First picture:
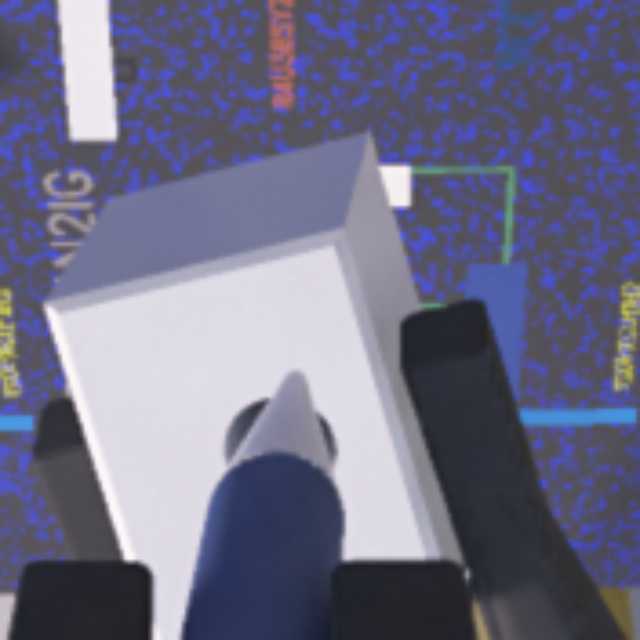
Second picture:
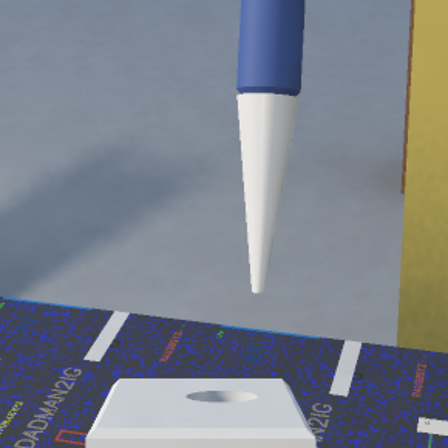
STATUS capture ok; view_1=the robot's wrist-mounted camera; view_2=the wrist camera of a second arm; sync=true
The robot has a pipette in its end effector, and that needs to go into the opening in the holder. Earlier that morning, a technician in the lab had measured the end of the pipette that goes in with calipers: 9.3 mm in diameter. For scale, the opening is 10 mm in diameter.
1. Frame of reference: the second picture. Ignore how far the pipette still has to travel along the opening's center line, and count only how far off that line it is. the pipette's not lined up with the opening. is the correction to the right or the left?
to the left
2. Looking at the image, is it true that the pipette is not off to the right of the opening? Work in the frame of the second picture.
No
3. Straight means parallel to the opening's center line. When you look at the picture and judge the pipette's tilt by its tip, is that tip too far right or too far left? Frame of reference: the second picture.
The tip is too far left.
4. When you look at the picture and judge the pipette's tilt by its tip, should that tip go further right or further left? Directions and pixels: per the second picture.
The tip should go further right.
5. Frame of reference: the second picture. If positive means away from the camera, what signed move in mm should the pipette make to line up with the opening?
-10.4 mm
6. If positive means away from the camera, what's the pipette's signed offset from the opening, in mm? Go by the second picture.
+10.4 mm
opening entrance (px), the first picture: (280, 450)
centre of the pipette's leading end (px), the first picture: (295, 380)
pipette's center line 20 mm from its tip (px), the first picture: (283, 467)
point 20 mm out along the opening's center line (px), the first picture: (255, 540)
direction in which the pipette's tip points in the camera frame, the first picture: [0.06, -0.20, 0.98]
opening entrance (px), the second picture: (221, 396)
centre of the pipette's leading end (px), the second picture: (258, 292)
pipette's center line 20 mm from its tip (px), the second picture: (265, 158)
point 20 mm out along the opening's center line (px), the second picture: (221, 253)
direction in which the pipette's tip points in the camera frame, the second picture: [-0.05, 1.00, 0.00]
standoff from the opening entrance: 13.8 mm
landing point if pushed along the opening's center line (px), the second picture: (258, 385)
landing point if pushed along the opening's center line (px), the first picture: (310, 327)
